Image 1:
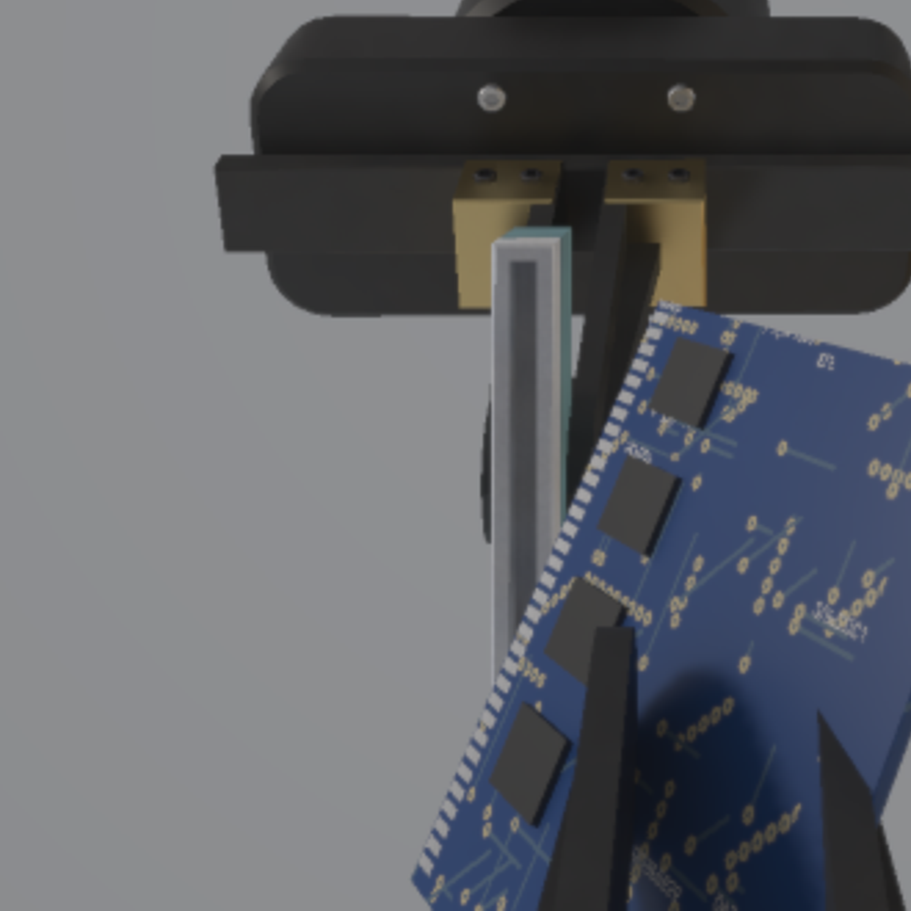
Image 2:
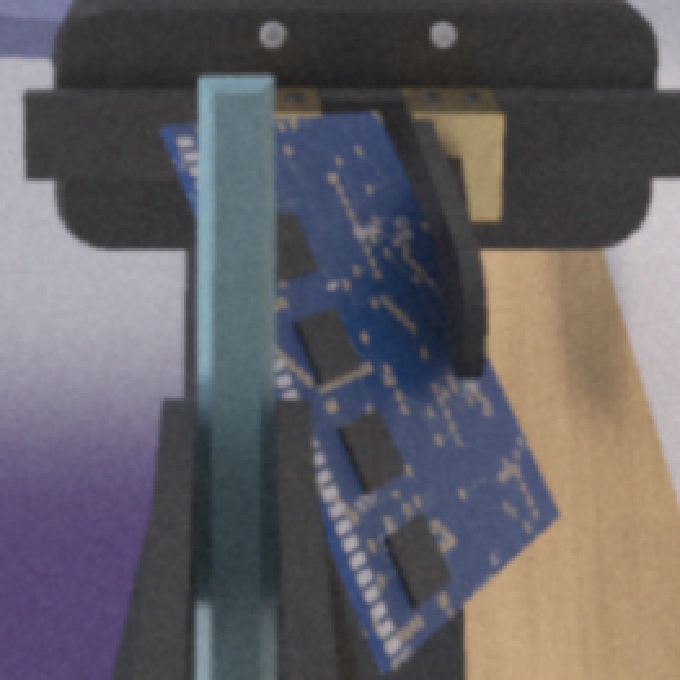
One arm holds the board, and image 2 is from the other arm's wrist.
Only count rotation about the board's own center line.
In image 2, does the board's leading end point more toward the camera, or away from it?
Toward

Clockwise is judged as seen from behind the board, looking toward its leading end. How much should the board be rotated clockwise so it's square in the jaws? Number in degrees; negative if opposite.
-26

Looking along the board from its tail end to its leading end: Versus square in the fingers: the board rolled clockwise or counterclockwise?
Clockwise

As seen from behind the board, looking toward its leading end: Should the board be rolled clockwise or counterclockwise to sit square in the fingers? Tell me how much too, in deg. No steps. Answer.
Counterclockwise, 26 degrees
